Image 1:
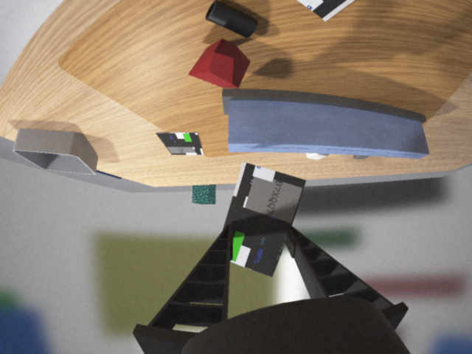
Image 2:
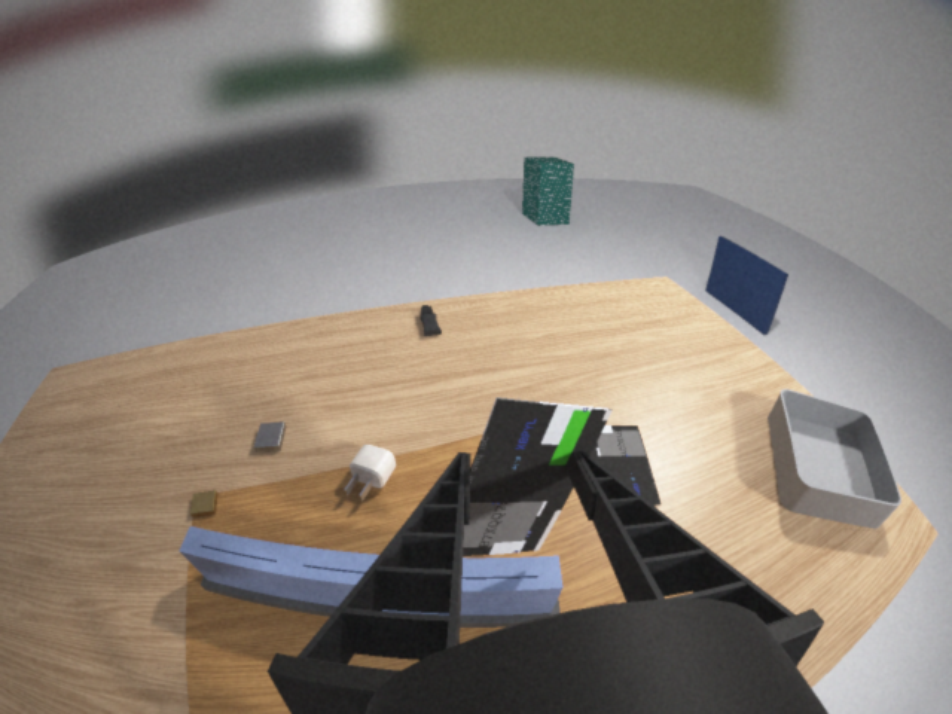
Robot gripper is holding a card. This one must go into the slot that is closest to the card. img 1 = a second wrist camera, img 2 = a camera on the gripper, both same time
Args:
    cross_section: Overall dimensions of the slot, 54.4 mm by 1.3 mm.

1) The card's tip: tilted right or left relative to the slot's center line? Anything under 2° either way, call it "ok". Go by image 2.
Left
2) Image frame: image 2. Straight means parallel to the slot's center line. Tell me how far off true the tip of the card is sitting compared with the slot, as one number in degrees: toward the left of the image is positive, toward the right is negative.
16°
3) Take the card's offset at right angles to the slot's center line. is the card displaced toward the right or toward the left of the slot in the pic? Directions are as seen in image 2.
toward the right
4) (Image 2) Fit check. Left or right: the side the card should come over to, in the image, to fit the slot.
Left
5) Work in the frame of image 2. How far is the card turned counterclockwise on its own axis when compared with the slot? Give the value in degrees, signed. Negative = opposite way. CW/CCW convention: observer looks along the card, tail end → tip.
+16
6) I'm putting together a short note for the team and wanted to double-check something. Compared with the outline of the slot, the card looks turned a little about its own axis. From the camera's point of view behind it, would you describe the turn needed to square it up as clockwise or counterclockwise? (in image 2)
Clockwise
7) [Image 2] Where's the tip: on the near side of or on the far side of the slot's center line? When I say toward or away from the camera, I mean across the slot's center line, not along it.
Far side
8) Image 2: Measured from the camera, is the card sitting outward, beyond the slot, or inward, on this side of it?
Outward
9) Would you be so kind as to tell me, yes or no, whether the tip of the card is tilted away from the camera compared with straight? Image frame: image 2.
No
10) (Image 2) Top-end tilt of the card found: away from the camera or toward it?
The top end is tilted 15° away from the camera.
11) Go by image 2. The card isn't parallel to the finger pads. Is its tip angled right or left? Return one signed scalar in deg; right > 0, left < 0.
-17
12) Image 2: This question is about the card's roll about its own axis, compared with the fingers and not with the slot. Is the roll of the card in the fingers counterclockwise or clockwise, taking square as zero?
Counterclockwise
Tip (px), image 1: (274, 170)
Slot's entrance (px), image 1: (277, 147)
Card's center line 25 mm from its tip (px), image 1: (265, 200)
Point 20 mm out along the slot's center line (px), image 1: (278, 171)
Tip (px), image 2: (490, 554)
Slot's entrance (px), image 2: (484, 577)
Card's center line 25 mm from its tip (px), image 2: (508, 519)
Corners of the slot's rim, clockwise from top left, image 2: (433, 576), (535, 575), (536, 577), (433, 578)
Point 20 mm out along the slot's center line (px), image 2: (485, 561)
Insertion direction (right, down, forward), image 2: [0.00, 0.82, 0.58]
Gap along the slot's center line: 1.78 cm
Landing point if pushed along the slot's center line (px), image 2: (489, 569)
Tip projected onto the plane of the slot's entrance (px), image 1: (273, 149)
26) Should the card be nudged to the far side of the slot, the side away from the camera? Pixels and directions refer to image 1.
No
